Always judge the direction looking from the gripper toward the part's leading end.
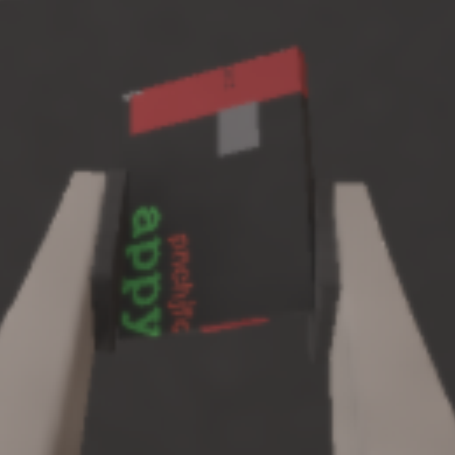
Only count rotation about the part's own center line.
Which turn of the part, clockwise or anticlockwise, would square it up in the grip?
clockwise
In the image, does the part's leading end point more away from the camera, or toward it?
away
